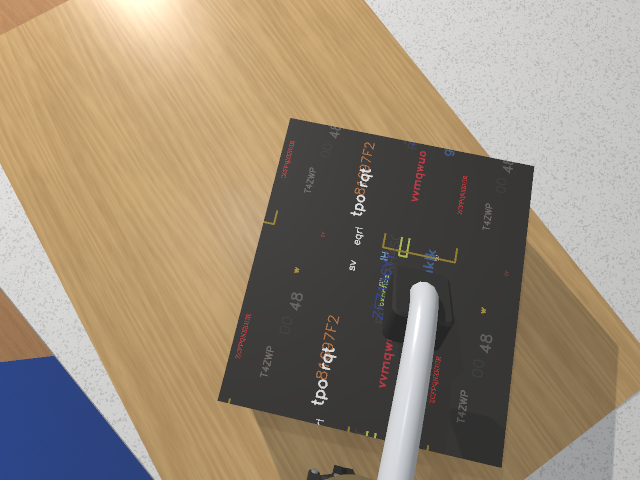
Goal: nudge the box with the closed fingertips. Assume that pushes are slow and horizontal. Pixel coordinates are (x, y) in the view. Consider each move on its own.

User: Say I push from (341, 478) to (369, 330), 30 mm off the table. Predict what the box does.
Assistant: It slides along with almost no turn.

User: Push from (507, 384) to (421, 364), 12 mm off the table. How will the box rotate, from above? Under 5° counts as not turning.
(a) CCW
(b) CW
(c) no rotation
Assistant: b

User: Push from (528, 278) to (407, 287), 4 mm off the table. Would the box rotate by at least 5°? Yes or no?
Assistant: No
